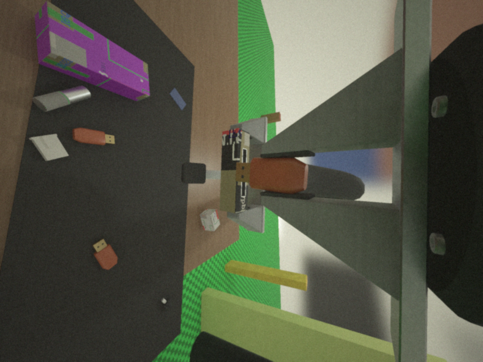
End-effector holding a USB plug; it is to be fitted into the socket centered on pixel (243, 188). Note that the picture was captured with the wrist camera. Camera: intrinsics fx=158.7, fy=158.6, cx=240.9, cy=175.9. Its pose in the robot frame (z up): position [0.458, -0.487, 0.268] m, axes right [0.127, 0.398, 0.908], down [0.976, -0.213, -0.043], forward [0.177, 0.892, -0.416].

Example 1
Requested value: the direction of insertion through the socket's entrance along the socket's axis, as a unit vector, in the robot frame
[0.00, 0.23, -0.97]
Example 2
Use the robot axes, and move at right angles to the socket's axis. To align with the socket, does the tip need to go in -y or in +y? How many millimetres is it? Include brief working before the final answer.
Move down in the image ≈ 11.8 mm, along [0.97, -0.25, -0.06]
Move away from the camera ≈ 21.9 mm, along [0.26, 0.94, 0.23]
y: 11.8 × -0.25 + 21.9 × 0.94 = 17.6 mm
Answer: +y, 17.6 mm
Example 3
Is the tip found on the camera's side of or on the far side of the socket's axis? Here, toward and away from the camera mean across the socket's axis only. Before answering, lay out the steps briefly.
Tip at (237, 171), socket at (243, 188)
Gap along the axis ≈ 11.4 mm
Pushed straight in, it lands at (225, 171)
Its miss has a component of 19.0 px towards the camera
Scale that way ≈ 0.87 px/mm
Offset = 19.0 / 0.87 = 21.8 mm
Answer: Camera's side
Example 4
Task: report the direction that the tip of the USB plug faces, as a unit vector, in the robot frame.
[-0.07, 0.25, -0.97]
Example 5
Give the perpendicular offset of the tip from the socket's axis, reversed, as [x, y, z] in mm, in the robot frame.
[17.1, 17.6, 4.2]
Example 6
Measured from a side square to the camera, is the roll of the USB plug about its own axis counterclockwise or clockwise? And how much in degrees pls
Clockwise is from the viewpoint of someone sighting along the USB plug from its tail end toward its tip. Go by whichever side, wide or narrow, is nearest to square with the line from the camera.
Counterclockwise, 2°
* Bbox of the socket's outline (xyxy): [241, 180, 245, 196]
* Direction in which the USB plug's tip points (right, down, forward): [-0.78, -0.08, 0.61]
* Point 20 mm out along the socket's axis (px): (265, 190)
